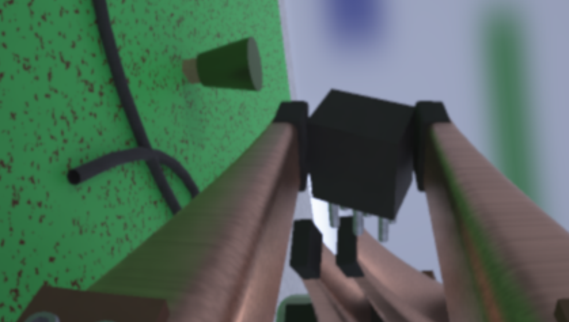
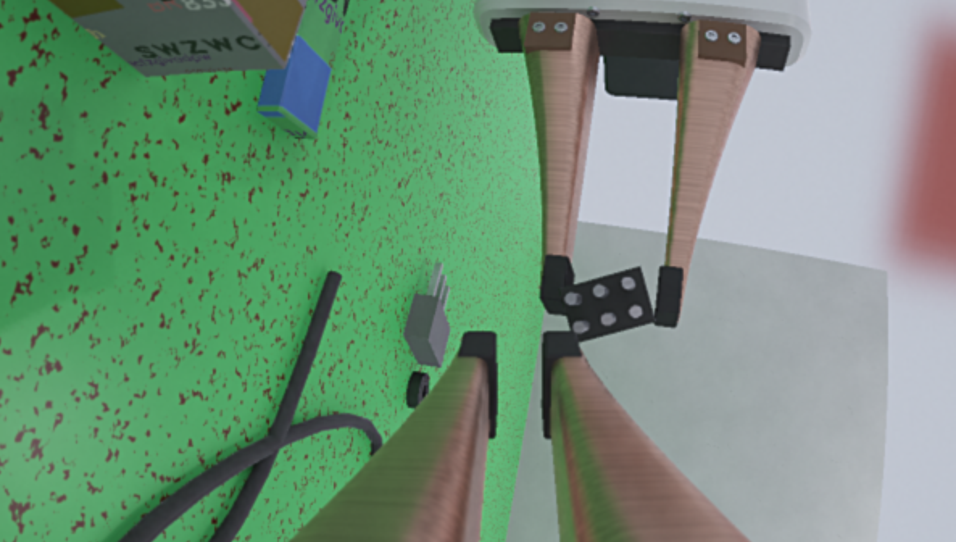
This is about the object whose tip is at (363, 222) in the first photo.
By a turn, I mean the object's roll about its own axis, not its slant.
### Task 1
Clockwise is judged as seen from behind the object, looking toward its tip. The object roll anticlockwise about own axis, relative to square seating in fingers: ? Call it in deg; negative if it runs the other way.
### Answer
-21
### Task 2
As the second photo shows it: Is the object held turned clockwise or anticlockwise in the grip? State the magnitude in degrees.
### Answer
21 deg anticlockwise
